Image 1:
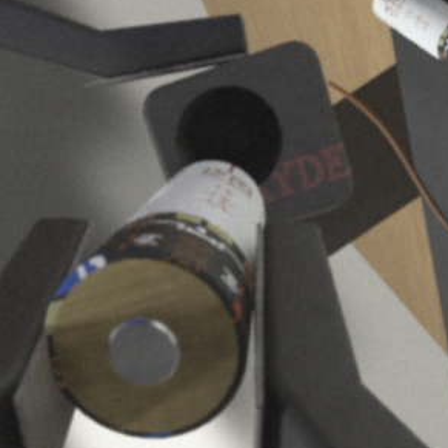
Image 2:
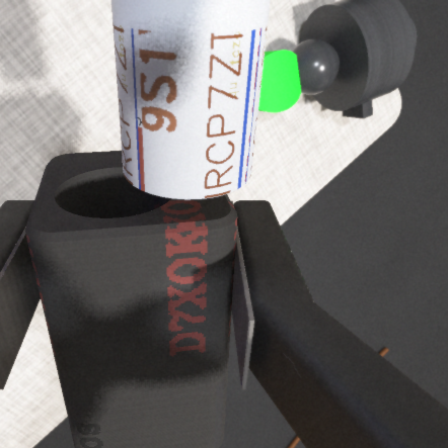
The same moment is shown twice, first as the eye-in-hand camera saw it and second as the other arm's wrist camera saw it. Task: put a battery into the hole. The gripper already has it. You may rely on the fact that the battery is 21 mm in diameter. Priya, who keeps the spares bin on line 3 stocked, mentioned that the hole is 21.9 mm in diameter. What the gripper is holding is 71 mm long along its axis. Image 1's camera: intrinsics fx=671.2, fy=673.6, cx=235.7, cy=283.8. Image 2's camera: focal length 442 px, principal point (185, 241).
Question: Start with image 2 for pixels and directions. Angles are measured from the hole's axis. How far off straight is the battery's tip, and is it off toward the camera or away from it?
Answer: 3°, away from the camera
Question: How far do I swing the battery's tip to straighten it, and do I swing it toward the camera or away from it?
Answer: 3°, toward the camera
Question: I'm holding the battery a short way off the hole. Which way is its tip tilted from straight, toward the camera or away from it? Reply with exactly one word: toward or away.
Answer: away
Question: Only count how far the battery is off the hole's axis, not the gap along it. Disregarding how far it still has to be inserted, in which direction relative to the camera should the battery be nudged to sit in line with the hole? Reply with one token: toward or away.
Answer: away
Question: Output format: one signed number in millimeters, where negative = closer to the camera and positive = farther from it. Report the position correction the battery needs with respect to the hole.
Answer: 7
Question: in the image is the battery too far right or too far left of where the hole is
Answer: too far right
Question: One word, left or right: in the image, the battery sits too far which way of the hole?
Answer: right
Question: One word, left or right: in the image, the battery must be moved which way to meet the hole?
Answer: left
